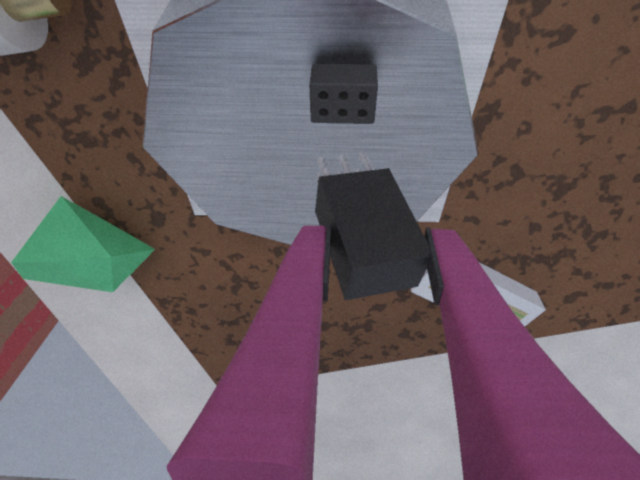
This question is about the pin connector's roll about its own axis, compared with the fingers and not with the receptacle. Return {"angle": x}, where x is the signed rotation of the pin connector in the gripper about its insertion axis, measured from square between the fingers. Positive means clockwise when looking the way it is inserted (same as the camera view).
{"angle": 6}
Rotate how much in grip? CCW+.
+6°
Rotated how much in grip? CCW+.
-6°
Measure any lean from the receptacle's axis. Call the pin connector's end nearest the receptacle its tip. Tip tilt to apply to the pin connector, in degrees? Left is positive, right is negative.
-18°
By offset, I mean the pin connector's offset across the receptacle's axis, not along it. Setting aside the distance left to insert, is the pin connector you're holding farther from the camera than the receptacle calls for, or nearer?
Farther
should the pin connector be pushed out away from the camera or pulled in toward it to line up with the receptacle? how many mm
pulled in toward the camera, 4.3 mm
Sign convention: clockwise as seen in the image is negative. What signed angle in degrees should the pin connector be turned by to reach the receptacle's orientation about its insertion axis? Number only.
6
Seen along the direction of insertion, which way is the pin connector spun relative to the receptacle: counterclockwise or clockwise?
It's spun clockwise.
